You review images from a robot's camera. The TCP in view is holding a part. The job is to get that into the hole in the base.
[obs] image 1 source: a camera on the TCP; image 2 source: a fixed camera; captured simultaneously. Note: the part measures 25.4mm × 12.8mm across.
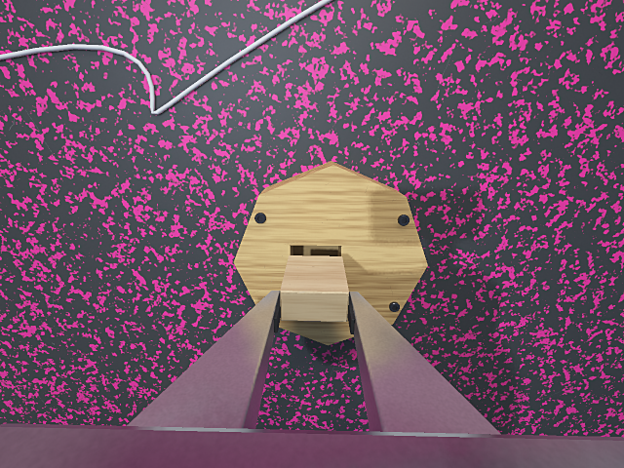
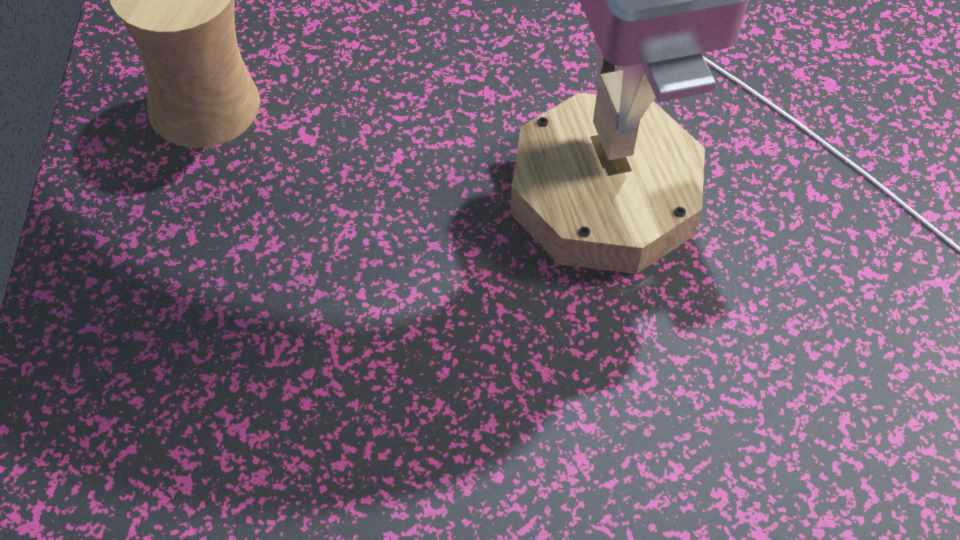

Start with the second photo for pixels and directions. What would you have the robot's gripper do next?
It's lined up and straight, so slide it straight in.
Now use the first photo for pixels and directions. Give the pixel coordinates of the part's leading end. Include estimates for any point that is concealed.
(315, 267)
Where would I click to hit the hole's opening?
(315, 258)
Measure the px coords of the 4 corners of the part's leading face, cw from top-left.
(289, 256), (341, 256), (340, 279), (290, 278)
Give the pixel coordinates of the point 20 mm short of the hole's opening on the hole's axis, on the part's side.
(315, 274)
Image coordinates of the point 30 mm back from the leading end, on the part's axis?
(314, 300)
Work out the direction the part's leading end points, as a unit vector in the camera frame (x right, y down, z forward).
[0.02, -0.31, 0.95]
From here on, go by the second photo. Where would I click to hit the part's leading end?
(612, 139)
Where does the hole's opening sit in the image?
(610, 153)
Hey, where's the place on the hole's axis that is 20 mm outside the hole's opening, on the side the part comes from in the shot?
(615, 127)
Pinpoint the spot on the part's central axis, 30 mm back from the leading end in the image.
(619, 98)
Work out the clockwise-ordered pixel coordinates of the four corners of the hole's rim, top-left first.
(589, 136), (615, 131), (632, 171), (605, 176)
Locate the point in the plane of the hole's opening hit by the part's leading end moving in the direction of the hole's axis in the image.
(610, 153)
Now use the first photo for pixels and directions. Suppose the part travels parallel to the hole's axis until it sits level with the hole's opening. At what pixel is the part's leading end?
(315, 258)
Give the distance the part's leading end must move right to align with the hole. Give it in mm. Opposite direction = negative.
0.0
